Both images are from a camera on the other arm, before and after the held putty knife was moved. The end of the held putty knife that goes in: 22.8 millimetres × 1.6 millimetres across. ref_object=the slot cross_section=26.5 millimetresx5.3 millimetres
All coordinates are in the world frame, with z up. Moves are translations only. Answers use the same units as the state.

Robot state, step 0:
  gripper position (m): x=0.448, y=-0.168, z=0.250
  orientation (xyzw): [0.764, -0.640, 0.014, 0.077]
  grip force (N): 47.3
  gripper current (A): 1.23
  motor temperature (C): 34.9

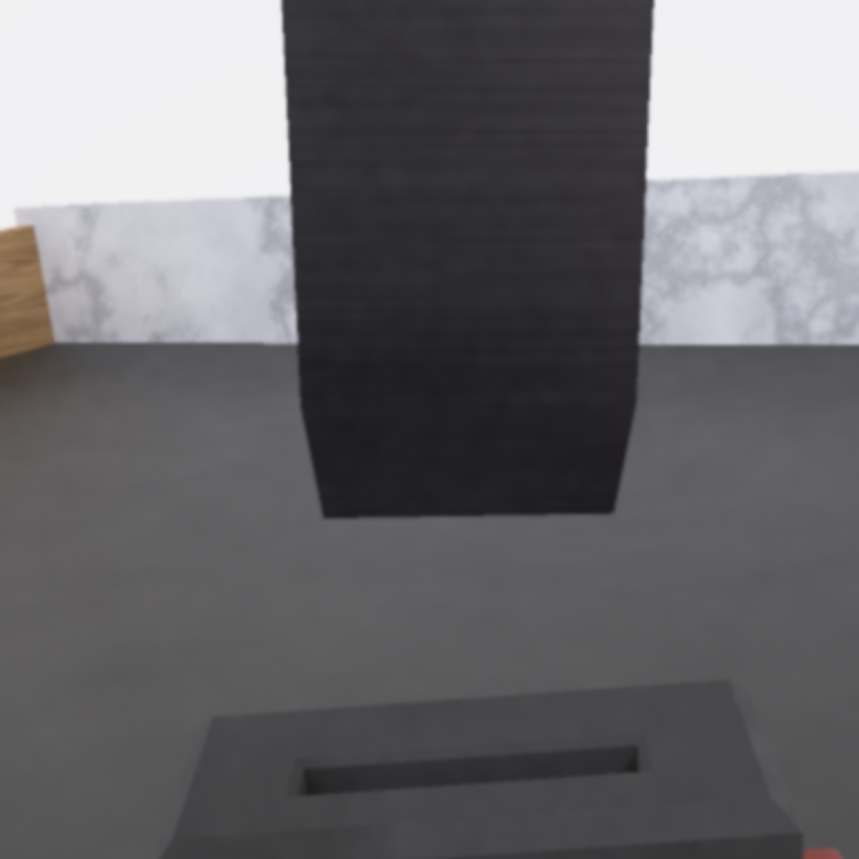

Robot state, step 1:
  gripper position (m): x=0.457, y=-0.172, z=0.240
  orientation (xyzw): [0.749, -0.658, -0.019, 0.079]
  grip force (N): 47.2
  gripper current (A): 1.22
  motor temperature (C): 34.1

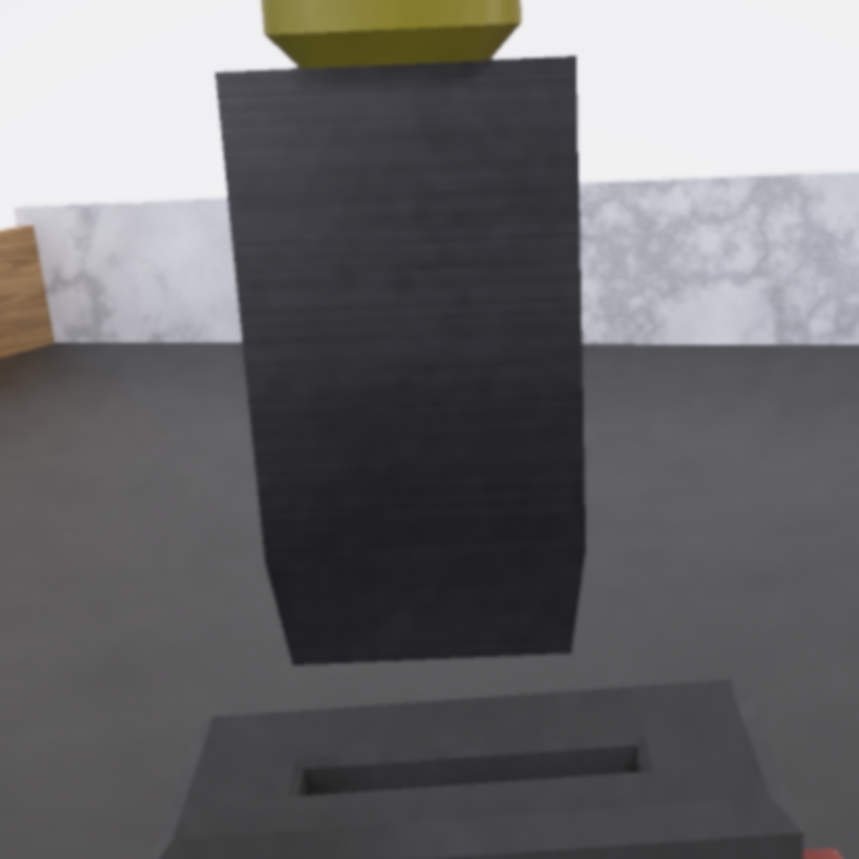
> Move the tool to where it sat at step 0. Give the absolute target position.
x=0.448, y=-0.168, z=0.250

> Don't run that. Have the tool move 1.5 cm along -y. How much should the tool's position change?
x=0.000, y=-0.015, z=0.000
